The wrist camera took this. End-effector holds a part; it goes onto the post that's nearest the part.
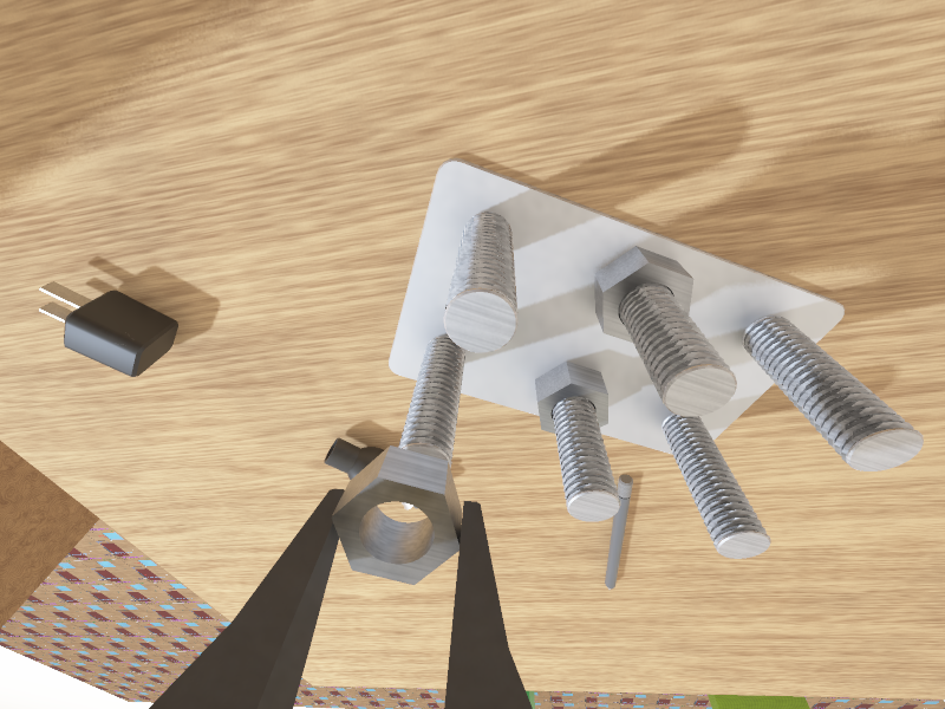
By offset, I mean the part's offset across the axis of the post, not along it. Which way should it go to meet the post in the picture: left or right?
Right
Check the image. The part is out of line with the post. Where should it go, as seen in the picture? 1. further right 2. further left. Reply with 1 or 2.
1
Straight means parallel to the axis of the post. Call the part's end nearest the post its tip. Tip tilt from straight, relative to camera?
20° away from the camera.
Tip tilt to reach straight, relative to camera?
20° toward the camera.
